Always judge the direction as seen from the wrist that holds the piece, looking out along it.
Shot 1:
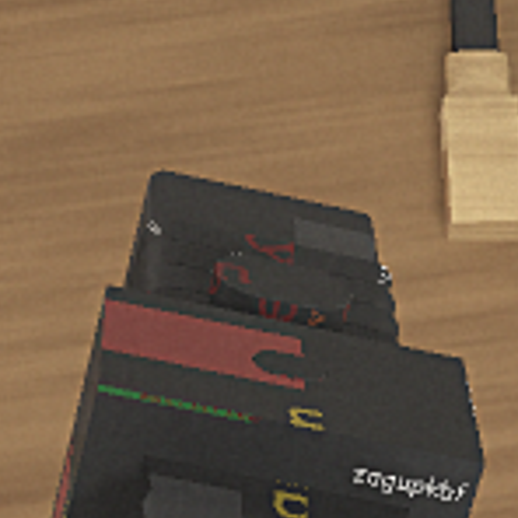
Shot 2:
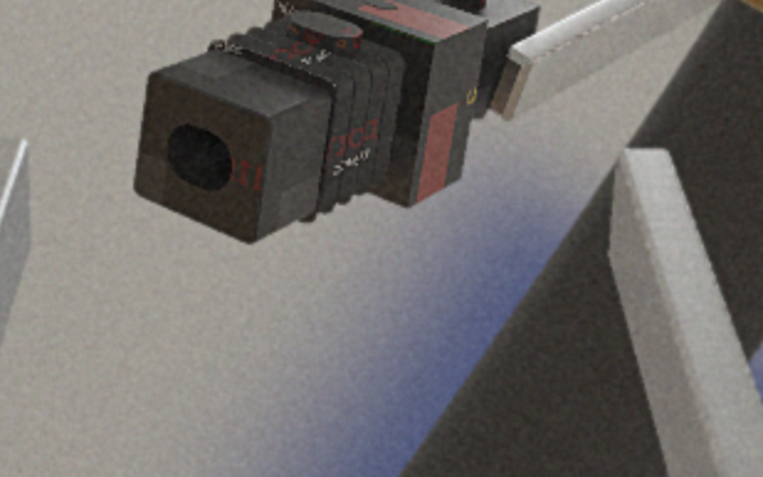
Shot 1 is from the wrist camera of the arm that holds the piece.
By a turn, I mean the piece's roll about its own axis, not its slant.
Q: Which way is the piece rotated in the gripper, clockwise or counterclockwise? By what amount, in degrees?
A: clockwise, 12°
